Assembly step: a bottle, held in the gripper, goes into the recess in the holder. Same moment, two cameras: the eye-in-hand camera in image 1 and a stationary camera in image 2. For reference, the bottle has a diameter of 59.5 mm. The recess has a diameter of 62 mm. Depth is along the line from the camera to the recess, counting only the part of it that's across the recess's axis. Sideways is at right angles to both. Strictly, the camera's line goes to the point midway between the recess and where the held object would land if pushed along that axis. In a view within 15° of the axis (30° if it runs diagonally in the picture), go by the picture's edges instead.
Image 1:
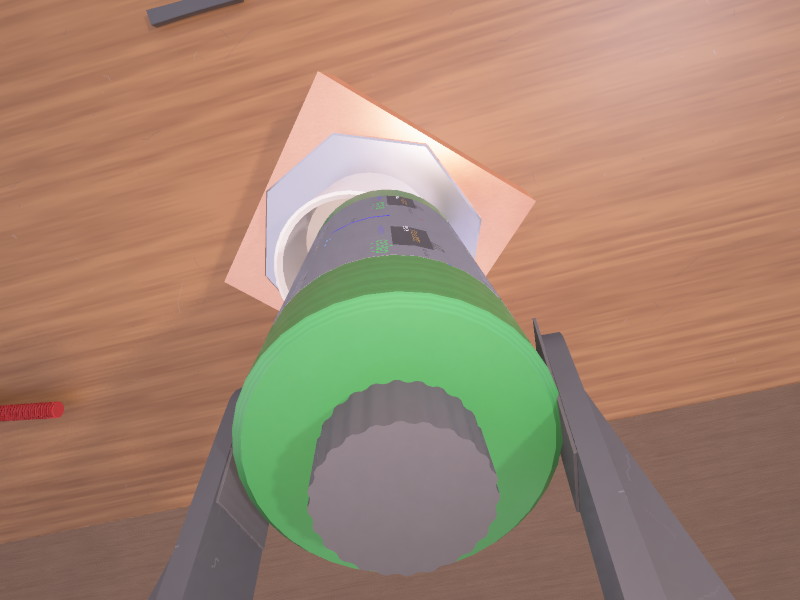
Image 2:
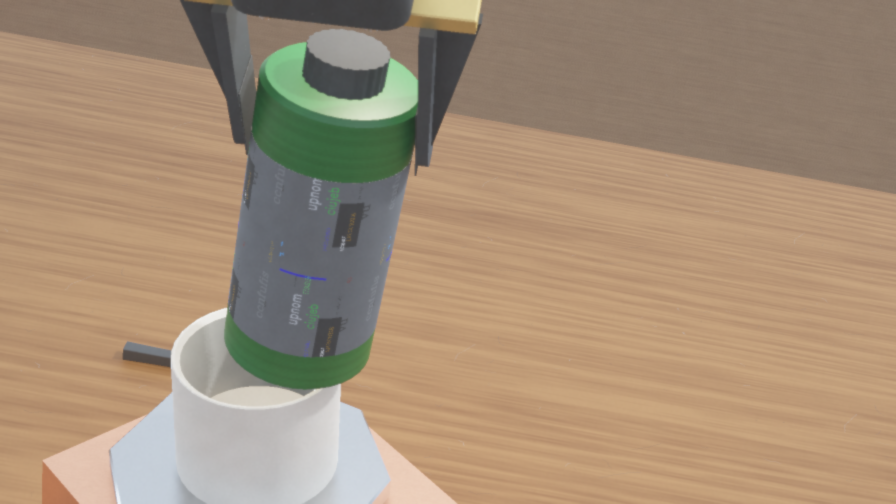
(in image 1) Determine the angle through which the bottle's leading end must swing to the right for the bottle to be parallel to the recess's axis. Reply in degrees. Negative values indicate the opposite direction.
6

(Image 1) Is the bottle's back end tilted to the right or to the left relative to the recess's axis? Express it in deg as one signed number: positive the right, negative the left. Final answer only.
6

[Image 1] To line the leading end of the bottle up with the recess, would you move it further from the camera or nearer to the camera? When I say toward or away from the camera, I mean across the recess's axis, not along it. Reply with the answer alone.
Further

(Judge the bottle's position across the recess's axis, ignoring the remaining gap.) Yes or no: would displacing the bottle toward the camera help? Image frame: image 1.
No

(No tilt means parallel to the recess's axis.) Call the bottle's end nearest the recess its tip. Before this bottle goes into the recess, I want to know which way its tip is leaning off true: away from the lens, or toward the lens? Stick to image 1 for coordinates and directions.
Away from the lens

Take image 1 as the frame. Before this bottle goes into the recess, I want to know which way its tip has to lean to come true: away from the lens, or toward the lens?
Toward the lens

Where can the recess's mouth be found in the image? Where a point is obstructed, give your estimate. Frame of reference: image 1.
(353, 272)

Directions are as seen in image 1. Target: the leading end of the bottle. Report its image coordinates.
(386, 262)

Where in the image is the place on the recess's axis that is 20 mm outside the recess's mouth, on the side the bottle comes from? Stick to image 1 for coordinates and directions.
(344, 289)

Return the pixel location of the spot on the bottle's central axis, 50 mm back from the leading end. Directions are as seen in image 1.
(389, 306)

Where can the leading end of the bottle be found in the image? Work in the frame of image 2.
(297, 343)

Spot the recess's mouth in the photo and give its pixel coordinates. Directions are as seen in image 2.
(256, 353)

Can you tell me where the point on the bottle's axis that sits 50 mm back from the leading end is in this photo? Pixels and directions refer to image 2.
(314, 244)

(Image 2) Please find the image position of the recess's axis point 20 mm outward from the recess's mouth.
(256, 314)

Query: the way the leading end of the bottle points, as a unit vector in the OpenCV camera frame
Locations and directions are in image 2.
[-0.20, 0.80, 0.56]

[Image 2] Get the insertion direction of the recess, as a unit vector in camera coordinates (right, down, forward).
[-0.07, 0.83, 0.55]

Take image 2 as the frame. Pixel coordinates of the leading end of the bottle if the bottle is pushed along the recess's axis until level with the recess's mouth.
(296, 354)

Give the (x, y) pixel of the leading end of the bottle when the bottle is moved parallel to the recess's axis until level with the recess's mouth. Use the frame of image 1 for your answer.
(388, 259)

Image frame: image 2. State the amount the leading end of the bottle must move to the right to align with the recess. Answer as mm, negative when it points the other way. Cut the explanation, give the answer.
-16.2

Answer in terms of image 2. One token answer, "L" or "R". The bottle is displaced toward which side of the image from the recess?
R
